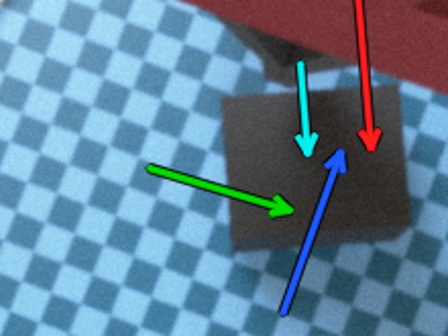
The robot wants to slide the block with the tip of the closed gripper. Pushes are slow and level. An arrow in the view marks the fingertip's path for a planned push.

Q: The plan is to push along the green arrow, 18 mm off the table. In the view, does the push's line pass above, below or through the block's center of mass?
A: Below it

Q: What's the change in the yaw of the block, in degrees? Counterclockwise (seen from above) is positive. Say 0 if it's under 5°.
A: 14
